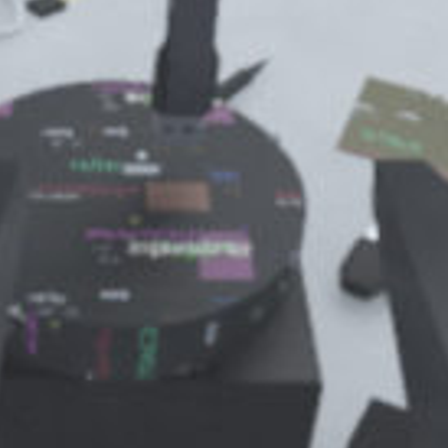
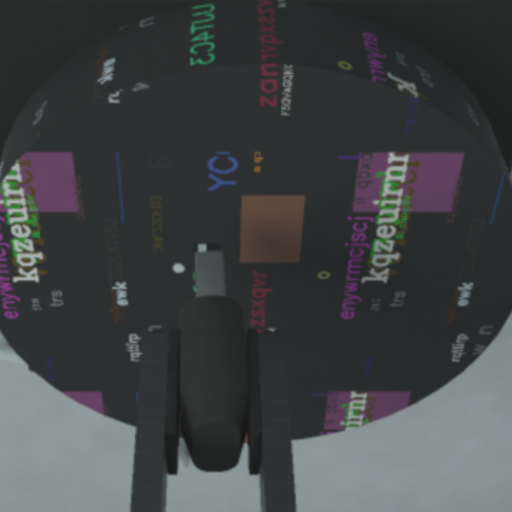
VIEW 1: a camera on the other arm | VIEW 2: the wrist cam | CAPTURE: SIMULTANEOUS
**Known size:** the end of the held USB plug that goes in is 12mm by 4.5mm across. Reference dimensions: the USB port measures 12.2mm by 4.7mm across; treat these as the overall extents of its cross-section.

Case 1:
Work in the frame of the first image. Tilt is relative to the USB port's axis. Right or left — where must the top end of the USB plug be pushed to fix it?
It must be pushed to the left.
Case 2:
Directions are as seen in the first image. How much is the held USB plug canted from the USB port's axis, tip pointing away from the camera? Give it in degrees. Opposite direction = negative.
1.5
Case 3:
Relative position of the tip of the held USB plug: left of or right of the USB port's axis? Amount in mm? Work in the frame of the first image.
right, 8.5 mm
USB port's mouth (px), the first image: (141, 168)
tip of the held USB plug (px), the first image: (175, 140)
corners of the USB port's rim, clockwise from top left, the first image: (119, 162), (164, 163), (164, 174), (119, 173)
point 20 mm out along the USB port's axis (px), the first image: (146, 109)
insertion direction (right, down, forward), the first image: [-0.08, 0.82, 0.56]
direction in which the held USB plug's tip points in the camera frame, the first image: [-0.13, 0.80, 0.58]
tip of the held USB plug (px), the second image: (209, 276)
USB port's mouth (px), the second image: (207, 266)
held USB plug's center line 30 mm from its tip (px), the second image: (215, 425)
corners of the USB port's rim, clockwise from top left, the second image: (193, 242), (220, 242), (220, 289), (194, 289)
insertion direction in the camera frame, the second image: [0.00, -0.65, 0.76]
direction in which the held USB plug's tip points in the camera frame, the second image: [-0.03, -0.62, 0.79]
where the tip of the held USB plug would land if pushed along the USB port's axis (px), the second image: (209, 233)
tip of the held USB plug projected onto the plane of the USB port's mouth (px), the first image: (173, 170)
